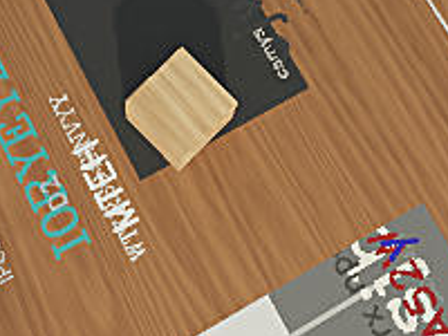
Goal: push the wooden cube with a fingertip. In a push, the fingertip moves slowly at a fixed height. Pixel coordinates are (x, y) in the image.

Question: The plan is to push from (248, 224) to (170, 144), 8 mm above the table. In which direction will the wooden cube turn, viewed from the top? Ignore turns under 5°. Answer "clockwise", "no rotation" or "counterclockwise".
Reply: clockwise
